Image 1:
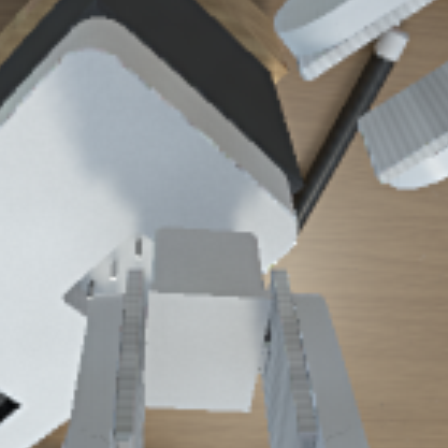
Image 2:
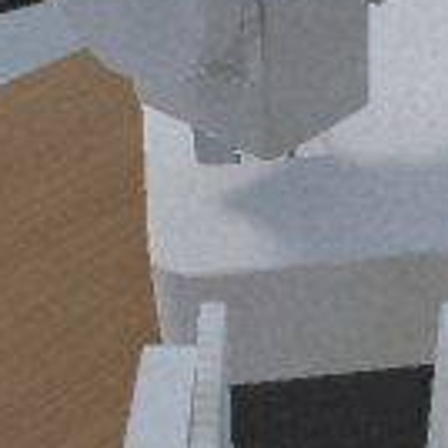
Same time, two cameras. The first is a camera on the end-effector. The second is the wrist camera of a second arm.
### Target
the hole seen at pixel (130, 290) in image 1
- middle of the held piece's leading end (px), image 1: [200, 282]
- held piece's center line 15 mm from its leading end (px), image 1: [202, 352]
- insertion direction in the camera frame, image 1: [0.01, -0.61, 0.79]
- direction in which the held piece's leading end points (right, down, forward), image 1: [0.01, -0.61, 0.79]
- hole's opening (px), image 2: [259, 115]
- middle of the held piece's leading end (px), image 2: [251, 102]
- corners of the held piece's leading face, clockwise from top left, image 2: [131, 100], [236, 47], [375, 103], [270, 166]
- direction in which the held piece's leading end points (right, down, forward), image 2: [0.05, 0.77, 0.63]
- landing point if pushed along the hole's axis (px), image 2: [257, 185]
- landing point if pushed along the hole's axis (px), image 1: [199, 244]
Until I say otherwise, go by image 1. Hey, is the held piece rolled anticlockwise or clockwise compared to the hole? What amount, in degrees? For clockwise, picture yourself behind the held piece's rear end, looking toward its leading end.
anticlockwise, 40 deg
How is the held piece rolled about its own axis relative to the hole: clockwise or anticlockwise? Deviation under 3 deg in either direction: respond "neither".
anticlockwise
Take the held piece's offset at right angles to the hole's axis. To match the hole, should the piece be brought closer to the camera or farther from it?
Farther
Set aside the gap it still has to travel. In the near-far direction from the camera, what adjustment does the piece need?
Move it farther from the camera.
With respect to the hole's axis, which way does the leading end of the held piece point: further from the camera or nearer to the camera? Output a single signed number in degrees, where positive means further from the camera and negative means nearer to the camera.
0
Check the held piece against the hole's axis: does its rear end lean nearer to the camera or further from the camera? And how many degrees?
0 deg
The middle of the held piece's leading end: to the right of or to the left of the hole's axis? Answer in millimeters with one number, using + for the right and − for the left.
10.8
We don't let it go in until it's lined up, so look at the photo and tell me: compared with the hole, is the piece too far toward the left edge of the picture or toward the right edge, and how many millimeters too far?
Toward the right edge, 10.8 mm
